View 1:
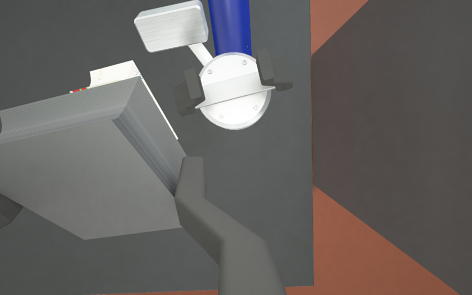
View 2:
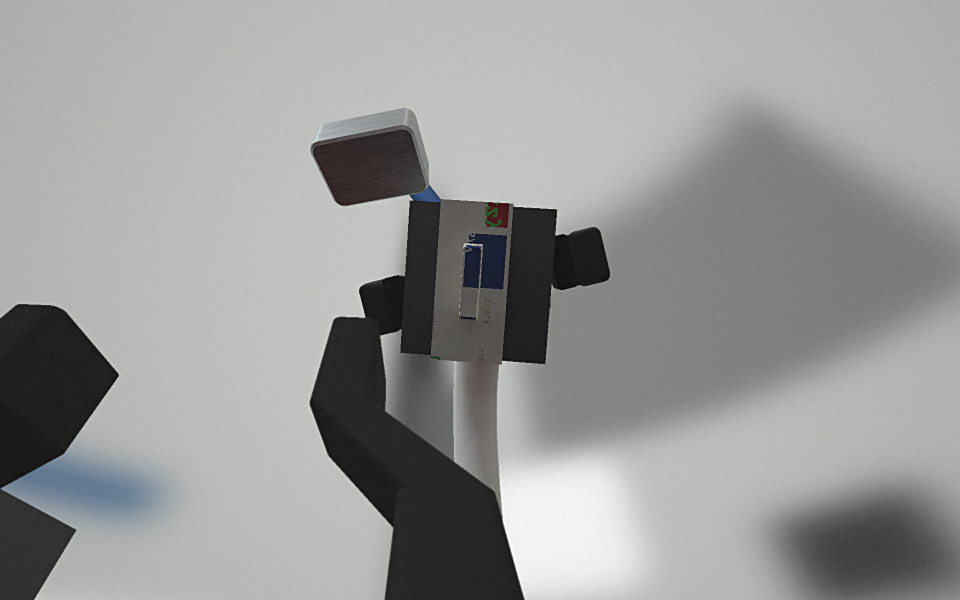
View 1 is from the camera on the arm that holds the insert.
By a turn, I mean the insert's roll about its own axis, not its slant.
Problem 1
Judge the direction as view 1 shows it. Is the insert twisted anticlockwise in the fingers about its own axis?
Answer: Yes
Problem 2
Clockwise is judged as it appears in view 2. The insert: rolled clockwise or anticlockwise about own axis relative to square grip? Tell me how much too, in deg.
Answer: Clockwise, 18°
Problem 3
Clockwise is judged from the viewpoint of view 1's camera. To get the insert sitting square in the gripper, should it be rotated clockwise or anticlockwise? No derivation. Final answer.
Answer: Clockwise
